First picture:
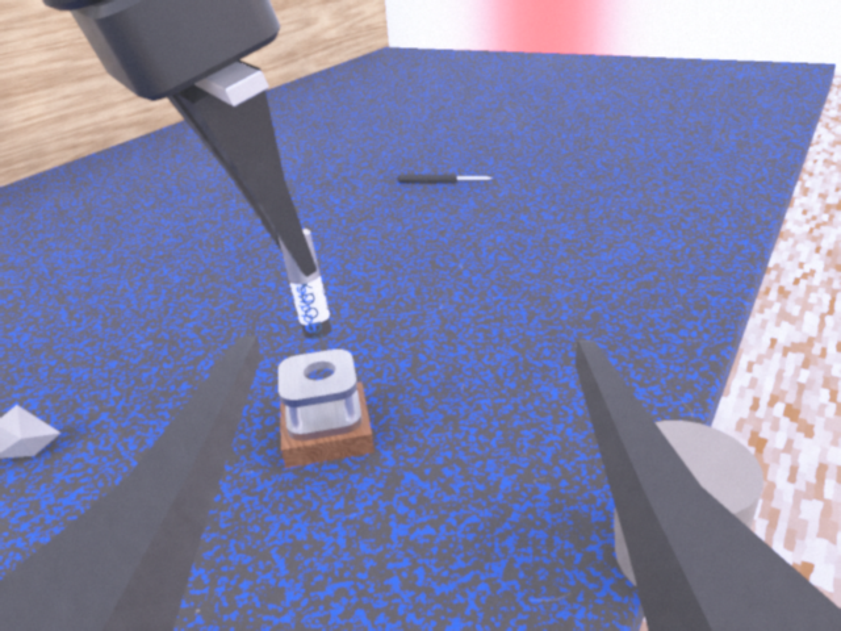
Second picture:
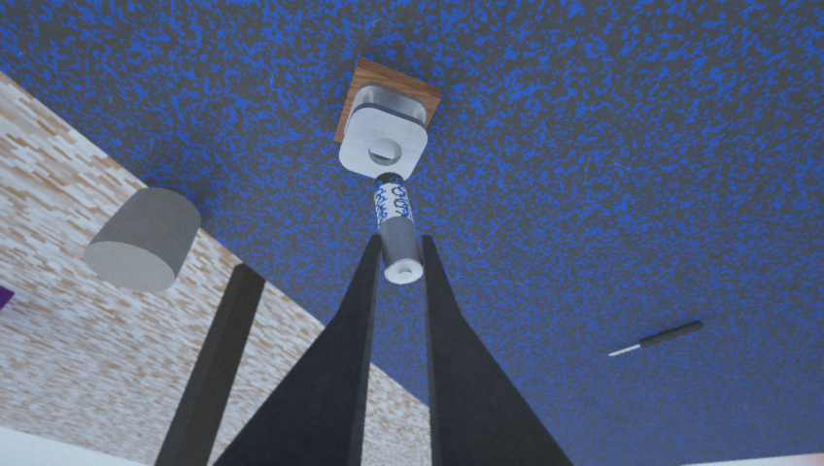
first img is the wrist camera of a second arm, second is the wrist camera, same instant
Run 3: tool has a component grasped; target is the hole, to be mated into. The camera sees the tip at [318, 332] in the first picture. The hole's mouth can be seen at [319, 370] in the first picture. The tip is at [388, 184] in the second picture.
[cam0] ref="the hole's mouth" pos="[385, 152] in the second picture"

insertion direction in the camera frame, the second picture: [0.01, -0.71, 0.70]
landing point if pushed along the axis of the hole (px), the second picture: [390, 158]
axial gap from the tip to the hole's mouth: 19.5 mm
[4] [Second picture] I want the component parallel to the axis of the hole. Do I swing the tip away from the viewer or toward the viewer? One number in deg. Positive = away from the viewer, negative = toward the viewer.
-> -1
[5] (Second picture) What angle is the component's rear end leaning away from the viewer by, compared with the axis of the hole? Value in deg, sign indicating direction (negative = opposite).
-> -1
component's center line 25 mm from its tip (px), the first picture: [306, 284]
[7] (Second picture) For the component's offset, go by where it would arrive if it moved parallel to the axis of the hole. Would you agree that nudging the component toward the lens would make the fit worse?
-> No
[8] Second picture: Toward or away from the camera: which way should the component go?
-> Toward the camera
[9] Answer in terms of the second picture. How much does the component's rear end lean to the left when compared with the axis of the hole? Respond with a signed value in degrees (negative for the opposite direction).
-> -9
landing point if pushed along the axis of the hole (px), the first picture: [323, 365]
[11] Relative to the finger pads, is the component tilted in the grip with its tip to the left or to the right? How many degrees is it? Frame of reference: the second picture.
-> left, 9°
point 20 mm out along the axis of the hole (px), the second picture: [383, 178]
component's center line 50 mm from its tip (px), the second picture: [404, 272]
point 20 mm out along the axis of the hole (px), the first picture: [313, 336]
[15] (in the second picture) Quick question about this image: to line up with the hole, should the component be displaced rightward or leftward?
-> It should be displaced leftward.
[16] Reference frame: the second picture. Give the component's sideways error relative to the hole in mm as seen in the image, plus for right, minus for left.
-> +2.6 mm
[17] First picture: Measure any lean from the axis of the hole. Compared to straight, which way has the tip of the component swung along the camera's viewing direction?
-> Toward the camera
